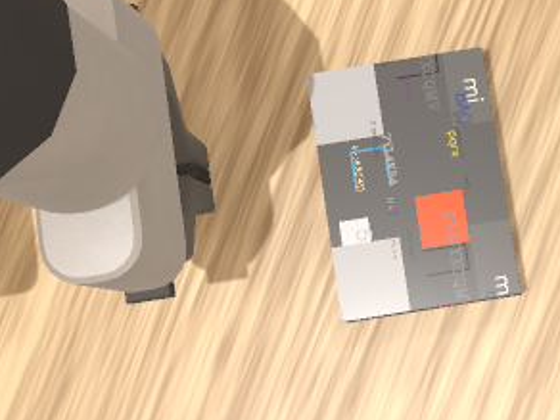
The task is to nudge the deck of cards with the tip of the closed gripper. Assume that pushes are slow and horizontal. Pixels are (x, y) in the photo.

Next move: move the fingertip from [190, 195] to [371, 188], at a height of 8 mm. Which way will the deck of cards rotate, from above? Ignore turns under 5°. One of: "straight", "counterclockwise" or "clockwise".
straight
